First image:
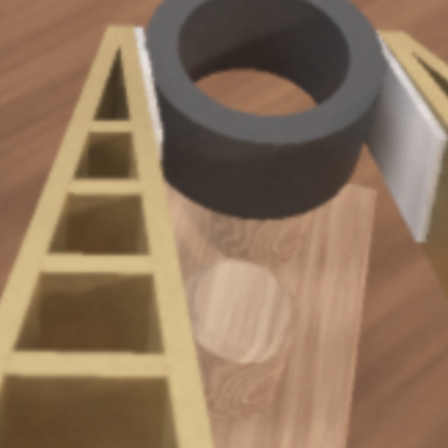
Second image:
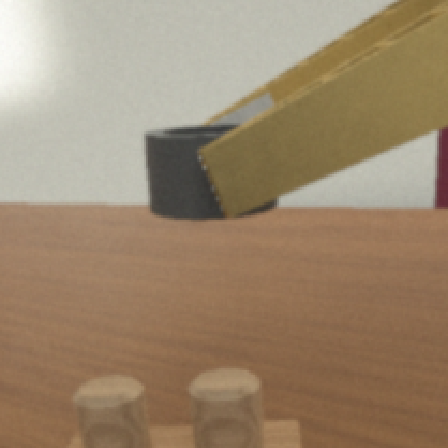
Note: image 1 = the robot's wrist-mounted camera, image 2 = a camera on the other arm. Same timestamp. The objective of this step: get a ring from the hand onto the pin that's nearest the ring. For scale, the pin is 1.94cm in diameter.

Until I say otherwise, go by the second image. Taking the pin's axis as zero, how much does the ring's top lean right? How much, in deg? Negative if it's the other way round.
3
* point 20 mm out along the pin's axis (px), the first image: (260, 232)

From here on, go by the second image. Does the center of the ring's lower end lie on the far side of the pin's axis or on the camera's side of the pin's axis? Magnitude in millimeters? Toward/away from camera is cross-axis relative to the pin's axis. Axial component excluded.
5.3 mm to the camera's side

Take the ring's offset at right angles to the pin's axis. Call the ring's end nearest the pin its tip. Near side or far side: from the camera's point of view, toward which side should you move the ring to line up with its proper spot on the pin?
Far side
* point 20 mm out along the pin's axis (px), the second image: (216, 305)
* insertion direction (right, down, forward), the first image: [-0.02, 0.72, 0.69]
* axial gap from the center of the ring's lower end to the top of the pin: 44.5 mm
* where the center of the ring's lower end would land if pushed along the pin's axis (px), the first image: (208, 302)
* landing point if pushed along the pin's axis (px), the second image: (229, 386)

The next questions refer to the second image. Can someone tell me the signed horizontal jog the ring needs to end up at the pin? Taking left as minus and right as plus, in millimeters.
-1.4 mm

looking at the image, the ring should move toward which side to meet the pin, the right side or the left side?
the left side
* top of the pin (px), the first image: (241, 302)
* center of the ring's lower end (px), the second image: (213, 207)
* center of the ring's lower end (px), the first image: (249, 128)
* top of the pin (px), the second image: (223, 378)
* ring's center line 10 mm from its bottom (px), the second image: (211, 160)
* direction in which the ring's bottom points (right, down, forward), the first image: [0.04, 0.69, 0.72]
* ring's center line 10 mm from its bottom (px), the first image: (257, 81)
